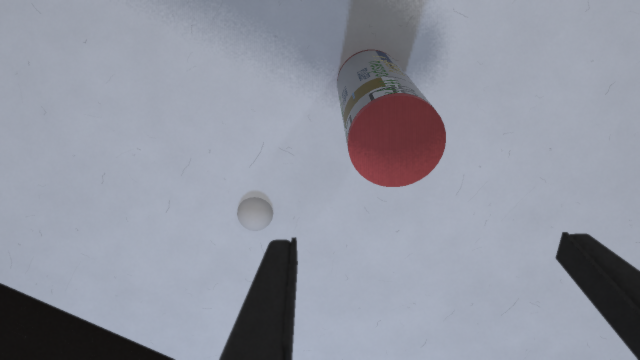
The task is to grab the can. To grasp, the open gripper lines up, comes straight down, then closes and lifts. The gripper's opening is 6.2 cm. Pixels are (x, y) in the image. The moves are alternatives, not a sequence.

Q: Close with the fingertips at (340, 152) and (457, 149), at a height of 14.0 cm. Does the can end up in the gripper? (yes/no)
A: no

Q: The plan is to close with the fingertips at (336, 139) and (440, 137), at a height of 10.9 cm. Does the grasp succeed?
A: Yes

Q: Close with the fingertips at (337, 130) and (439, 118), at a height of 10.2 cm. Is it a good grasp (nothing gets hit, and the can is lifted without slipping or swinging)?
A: Yes.

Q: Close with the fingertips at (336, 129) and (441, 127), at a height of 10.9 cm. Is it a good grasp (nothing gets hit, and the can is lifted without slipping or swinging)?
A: Yes

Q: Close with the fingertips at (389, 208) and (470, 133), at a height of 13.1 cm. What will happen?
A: It slips out as the fingers close.

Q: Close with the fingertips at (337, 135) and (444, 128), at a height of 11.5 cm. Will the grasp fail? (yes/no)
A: no

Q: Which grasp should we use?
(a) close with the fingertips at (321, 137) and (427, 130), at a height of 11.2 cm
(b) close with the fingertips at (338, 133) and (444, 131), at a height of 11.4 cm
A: (b)

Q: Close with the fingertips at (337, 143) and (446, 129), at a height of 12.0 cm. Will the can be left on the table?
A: No
